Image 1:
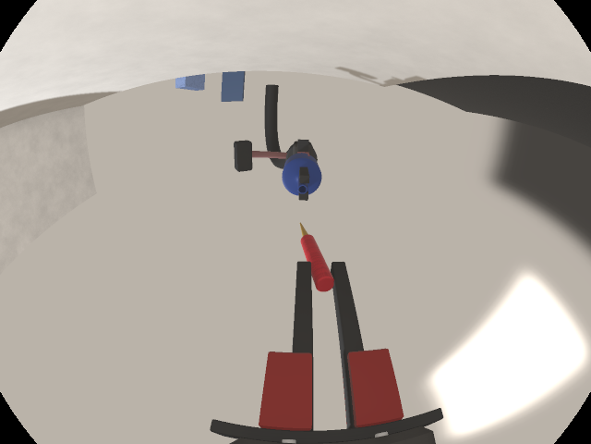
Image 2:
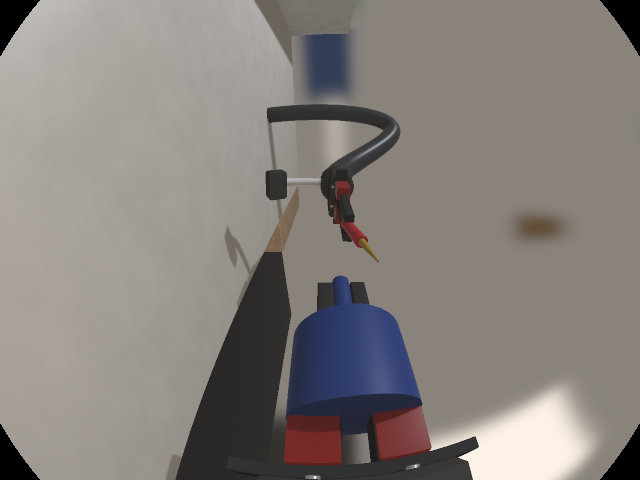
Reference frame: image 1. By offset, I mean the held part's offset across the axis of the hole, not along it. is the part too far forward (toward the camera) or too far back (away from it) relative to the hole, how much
too far back, 32.8 mm
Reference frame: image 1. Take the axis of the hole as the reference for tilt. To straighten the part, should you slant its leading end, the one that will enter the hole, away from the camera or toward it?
toward
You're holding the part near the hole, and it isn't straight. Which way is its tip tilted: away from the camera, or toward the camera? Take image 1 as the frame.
away
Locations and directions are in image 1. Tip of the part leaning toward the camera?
No
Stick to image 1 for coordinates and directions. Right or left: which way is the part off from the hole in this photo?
It's off to the left.
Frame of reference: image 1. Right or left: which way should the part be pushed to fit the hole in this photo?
It should be pushed to the right.
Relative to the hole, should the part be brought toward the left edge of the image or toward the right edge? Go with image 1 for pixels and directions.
It should be brought toward the right edge.
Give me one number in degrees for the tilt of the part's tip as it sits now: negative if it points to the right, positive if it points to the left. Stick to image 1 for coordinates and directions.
+8°
